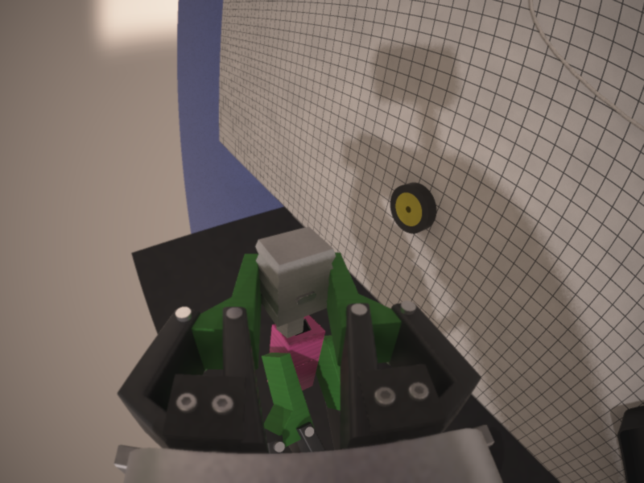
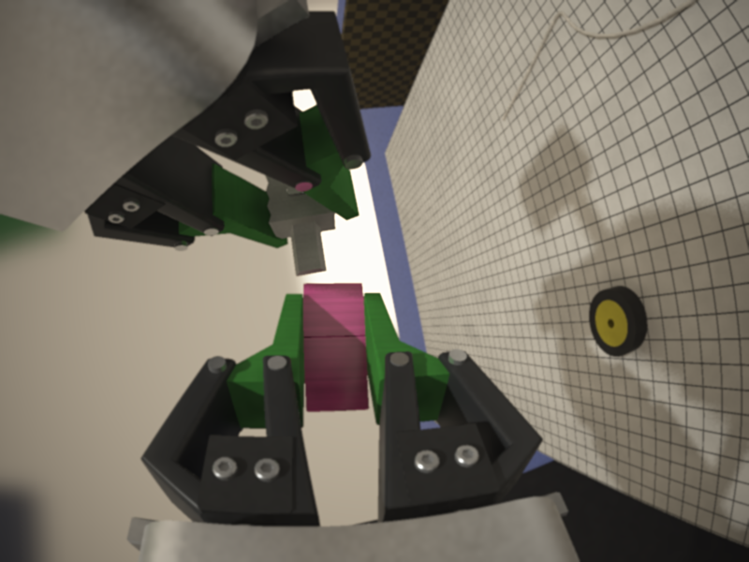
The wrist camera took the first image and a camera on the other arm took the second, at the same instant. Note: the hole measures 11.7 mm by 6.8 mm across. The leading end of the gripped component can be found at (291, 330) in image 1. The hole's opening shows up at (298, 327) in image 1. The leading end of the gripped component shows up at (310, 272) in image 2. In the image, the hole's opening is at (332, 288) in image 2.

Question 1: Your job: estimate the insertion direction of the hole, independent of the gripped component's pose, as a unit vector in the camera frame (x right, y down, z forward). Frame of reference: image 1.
[-0.16, 0.89, 0.43]
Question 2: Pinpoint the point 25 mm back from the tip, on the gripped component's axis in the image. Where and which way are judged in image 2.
(301, 204)
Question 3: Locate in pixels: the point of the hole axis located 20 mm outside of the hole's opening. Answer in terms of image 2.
(331, 234)
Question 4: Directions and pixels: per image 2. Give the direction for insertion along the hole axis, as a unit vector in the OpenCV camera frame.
[0.05, 0.96, -0.28]
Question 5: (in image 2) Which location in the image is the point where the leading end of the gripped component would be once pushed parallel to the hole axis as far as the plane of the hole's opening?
(310, 285)
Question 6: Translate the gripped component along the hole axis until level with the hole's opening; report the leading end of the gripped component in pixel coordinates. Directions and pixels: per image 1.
(290, 338)
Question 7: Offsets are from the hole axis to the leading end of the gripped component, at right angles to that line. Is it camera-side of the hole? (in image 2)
Yes.
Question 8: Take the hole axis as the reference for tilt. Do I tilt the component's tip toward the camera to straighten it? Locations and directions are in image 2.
Yes.
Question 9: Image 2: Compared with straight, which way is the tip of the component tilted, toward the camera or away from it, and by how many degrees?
Away from the camera, 3°
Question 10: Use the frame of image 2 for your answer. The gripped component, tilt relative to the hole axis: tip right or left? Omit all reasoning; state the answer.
right
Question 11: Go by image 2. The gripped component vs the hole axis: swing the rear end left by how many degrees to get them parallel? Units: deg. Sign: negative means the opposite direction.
-8
